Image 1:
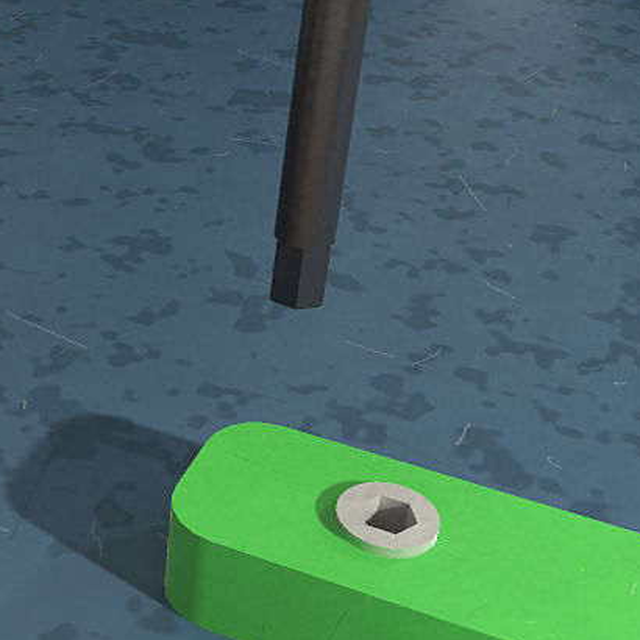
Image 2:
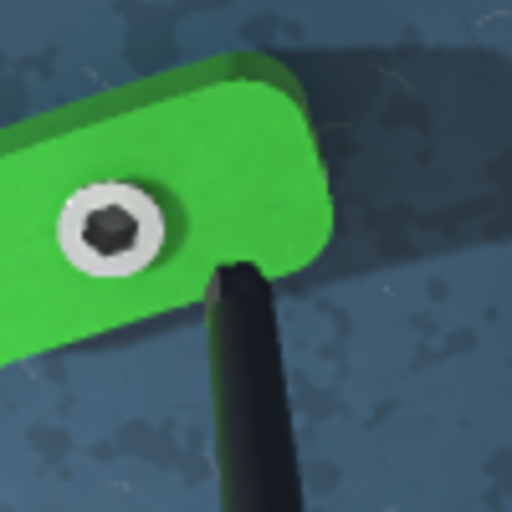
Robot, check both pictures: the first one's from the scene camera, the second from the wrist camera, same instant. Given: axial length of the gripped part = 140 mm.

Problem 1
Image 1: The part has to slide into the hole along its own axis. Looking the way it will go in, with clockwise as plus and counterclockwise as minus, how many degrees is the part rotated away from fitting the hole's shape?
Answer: +14°
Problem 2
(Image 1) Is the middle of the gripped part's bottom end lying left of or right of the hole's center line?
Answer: left
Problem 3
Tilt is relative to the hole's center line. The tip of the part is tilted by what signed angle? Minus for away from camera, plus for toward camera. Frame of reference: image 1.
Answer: +7°
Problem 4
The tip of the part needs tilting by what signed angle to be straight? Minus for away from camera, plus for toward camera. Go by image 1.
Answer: -7°
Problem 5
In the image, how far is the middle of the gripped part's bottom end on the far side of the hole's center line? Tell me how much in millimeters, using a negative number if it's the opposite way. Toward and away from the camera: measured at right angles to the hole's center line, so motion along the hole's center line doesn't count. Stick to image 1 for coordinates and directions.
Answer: 6.1
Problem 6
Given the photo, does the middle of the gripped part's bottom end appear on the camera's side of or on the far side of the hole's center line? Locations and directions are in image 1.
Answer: far side
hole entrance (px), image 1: [388, 514]
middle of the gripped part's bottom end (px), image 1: [295, 299]
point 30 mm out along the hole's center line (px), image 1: [419, 354]
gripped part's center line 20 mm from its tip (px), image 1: [313, 172]
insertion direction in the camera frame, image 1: [-0.04, 0.84, 0.54]
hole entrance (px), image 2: [110, 230]
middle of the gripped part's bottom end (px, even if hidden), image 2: [237, 285]
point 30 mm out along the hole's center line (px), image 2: [93, 309]
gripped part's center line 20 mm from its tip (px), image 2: [246, 363]
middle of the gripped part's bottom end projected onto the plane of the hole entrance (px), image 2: [238, 203]
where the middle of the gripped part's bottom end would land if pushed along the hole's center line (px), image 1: [273, 469]
